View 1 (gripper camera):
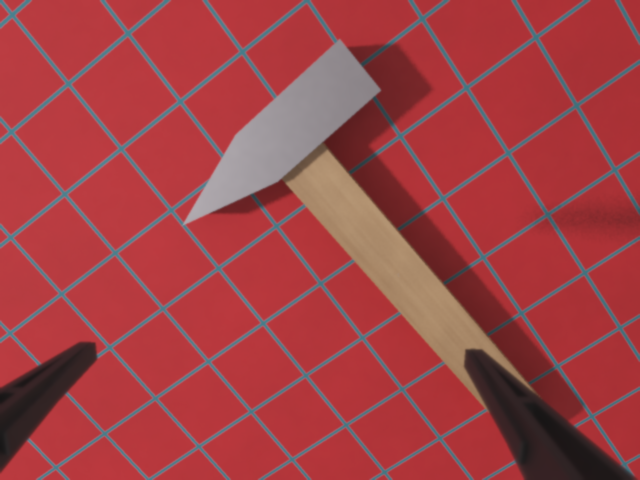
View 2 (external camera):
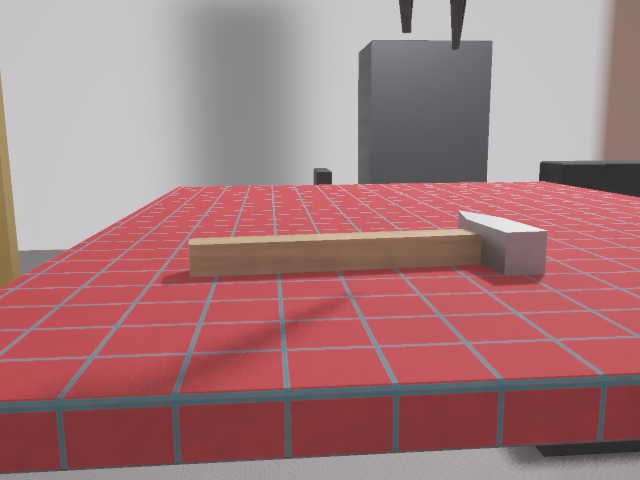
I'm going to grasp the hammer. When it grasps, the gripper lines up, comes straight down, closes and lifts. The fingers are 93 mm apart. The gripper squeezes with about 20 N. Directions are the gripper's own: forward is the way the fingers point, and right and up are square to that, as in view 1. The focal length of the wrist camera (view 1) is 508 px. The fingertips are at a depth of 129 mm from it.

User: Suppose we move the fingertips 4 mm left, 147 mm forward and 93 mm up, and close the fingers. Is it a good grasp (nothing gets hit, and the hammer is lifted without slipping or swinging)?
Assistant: No.

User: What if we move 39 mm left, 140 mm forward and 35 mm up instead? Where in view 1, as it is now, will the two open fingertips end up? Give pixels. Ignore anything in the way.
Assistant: [134, 160] and [318, 163]

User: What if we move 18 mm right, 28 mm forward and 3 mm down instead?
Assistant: [197, 320] and [498, 325]

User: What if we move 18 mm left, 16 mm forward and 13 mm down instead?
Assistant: [63, 365] and [383, 371]

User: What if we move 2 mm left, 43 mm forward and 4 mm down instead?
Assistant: [148, 304] and [424, 309]

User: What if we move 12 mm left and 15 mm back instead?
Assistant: [15, 381] and [429, 389]

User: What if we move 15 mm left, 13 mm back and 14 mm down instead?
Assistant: [15, 428] and [409, 435]
